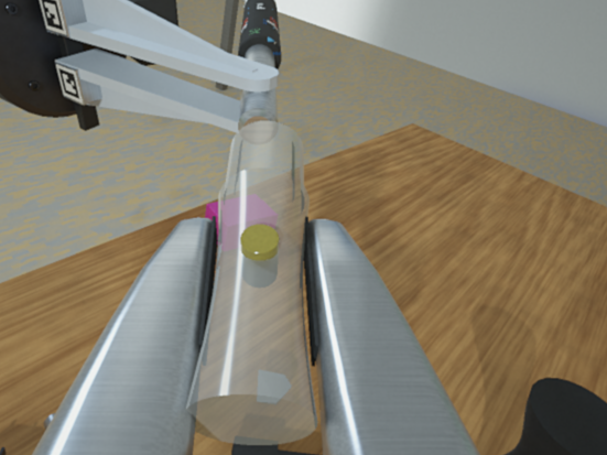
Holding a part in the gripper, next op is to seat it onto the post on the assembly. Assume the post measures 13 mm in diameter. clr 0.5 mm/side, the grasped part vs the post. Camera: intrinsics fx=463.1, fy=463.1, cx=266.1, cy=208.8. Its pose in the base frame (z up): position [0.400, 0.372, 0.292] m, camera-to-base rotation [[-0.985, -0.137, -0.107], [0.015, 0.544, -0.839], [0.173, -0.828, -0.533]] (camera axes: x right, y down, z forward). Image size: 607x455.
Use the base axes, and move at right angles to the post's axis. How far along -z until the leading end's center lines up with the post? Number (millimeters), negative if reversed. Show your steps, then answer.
Move right ≈ -2.6 mm, along [-0.99, 0.01, 0.16]
Move to the far side ≈ 8.8 mm, along [-0.16, -0.06, -0.98]
z: -2.6 × 0.16 + 8.8 × -0.98 = -9.0 mm
Answer: 9.0
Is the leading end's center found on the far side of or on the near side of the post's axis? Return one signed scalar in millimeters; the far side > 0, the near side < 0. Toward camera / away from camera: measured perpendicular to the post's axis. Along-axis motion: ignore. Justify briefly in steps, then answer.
Leading end at (267, 150), post at (257, 129)
Gap along the axis ≈ 29.1 mm
Pushed straight on, it lands at (266, 103)
Its miss has a component of 25.9 px to the near side
Scale that way ≈ 2.96 px/mm
Offset = 25.9 / 2.96 = 8.8 mm
Answer: -8.8
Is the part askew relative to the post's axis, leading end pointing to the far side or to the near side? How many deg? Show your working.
Leading end at (267, 150)
50 mm back along its center line: (256, 322)
If it were straight, that would be at (268, 295)
The difference has a component of 30.2 px to the far side
At about 3.87 px/mm, that's 30.2 / 3.87 = 7.8 mm
Its back end leans asin(7.8 / 50) = 9° that way, so its leading end points to the near side
Answer: Near side, 9°
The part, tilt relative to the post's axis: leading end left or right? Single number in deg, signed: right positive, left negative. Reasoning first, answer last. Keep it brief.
Leading end at (267, 150)
50 mm back along its center line: (256, 322)
If it were straight, that would be at (268, 295)
The difference has a component of 12.1 px left
At about 5.73 px/mm, that's 12.1 / 5.73 = 2.1 mm
Its back end leans asin(2.1 / 50) = 2° that way, so its leading end points right
Answer: 2
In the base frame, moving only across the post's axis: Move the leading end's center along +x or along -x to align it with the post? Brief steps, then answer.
Move right ≈ -2.6 mm, along [-0.99, 0.01, 0.16]
Move to the far side ≈ 8.8 mm, along [-0.16, -0.06, -0.98]
x: -2.6 × -0.99 + 8.8 × -0.16 = 1.2 mm
Answer: +x
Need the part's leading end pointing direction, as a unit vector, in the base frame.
[-0.02, -0.98, 0.22]
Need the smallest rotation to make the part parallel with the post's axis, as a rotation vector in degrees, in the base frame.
[9, 0, 1]
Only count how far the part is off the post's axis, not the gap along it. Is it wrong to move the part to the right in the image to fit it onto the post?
Yes
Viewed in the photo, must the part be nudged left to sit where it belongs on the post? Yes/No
Yes
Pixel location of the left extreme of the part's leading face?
(231, 149)
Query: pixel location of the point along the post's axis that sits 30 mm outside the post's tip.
(256, 180)
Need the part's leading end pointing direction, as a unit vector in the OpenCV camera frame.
[0.04, -0.71, 0.70]
